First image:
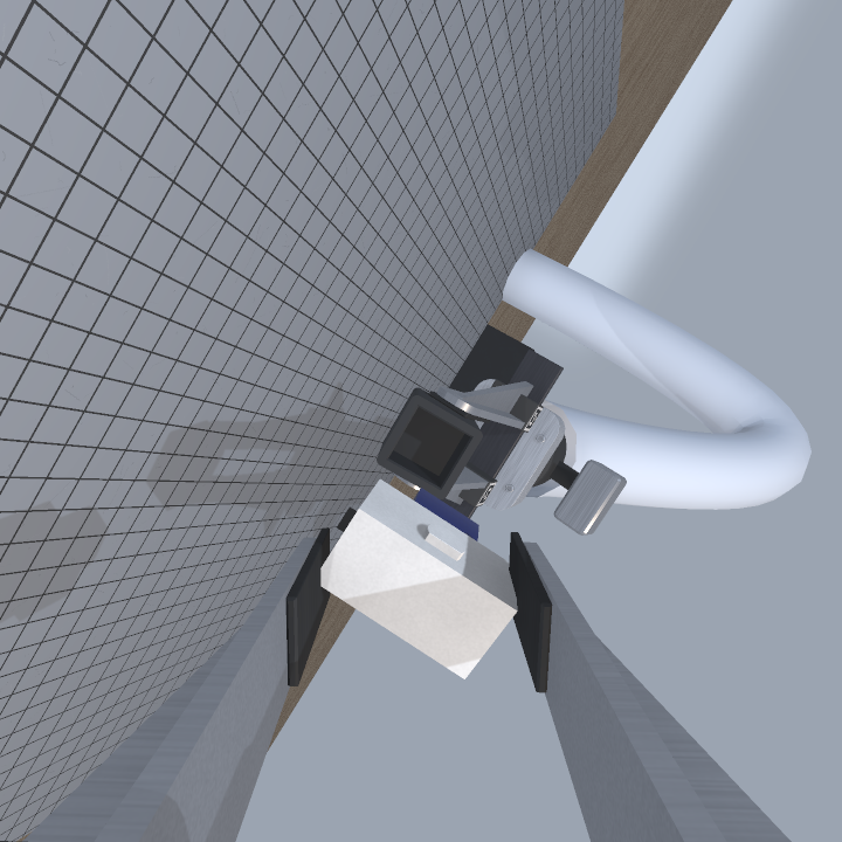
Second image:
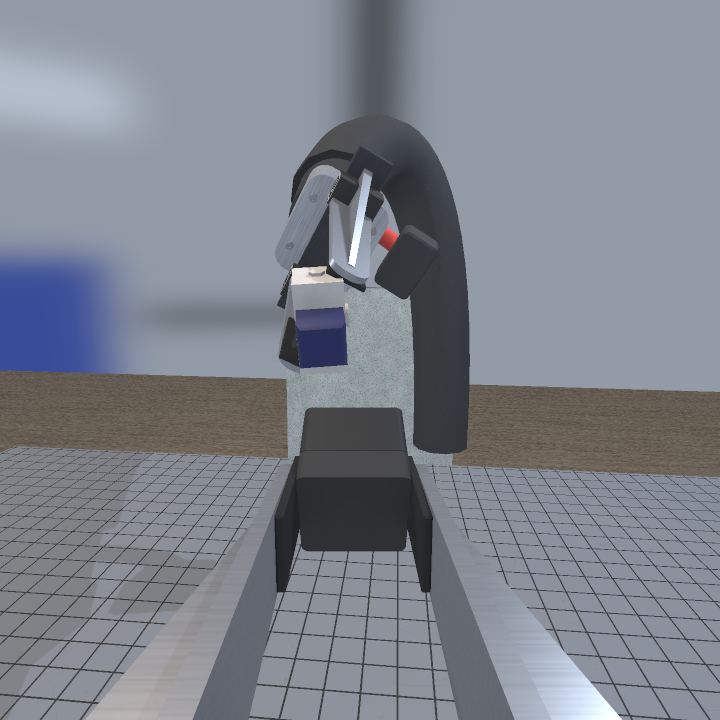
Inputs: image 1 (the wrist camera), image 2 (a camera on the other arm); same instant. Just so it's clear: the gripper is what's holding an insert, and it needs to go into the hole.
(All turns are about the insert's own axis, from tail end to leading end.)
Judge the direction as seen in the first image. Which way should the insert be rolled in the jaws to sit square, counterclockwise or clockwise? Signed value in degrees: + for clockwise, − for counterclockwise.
-31
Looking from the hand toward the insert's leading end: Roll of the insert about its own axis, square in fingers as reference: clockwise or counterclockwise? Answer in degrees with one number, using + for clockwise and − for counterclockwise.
+31
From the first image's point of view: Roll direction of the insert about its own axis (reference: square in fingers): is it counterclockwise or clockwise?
clockwise
